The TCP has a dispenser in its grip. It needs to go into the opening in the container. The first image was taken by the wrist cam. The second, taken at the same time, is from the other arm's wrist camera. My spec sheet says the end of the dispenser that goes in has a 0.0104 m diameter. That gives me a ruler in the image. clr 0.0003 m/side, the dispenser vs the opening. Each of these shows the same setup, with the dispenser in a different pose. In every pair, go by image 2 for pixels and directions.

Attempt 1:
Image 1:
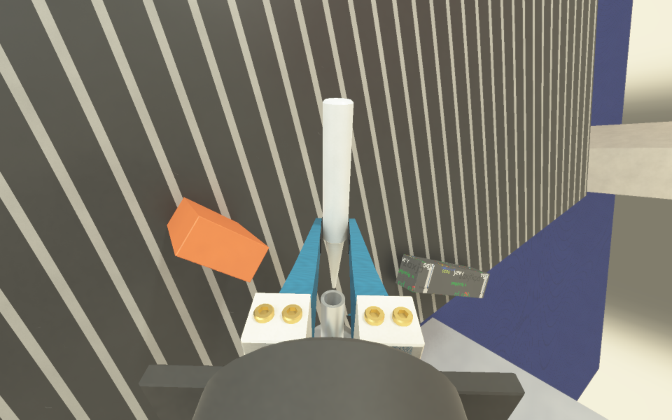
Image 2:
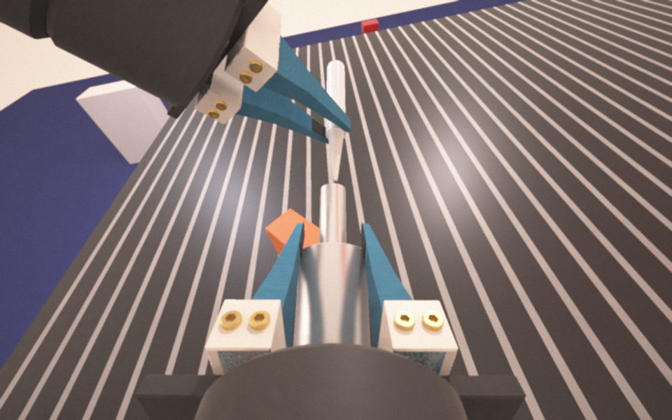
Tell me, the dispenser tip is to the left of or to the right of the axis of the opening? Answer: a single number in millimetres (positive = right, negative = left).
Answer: 2
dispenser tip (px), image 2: (335, 180)
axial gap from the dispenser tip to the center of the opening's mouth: 8 mm

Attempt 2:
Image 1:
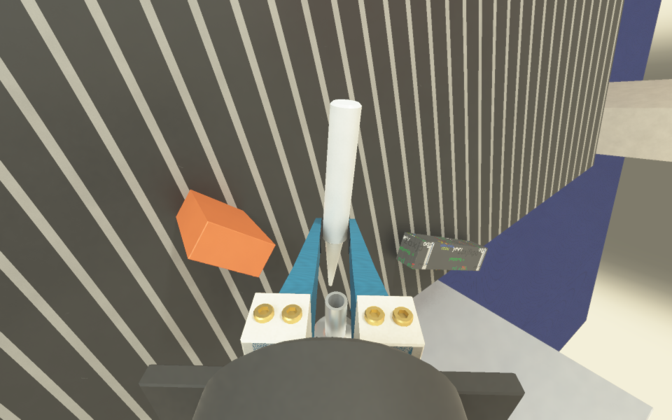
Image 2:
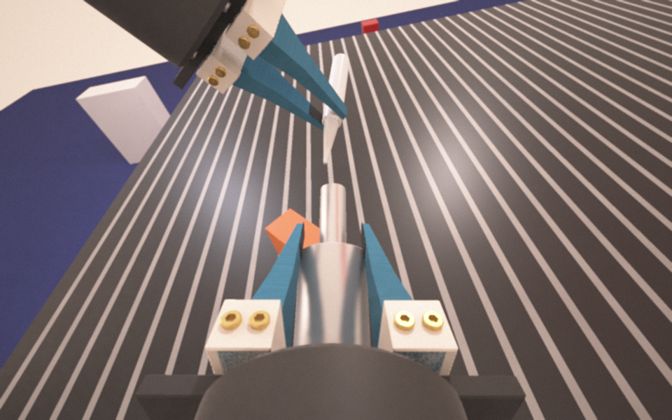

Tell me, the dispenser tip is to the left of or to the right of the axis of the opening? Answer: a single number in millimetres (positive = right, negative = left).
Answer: -5
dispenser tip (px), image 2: (325, 163)
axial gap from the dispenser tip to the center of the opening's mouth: 20 mm

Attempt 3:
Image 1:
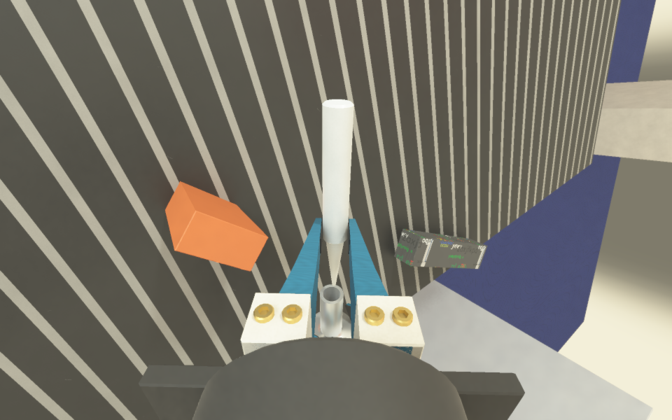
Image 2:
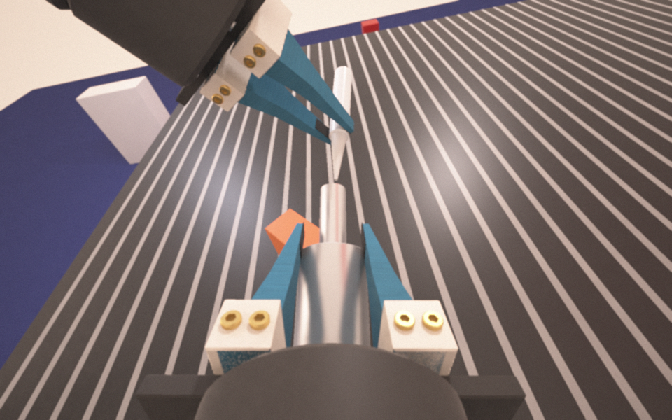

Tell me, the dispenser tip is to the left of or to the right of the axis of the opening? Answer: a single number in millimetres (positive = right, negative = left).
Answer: 2
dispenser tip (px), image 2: (335, 179)
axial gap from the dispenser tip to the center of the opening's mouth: 8 mm
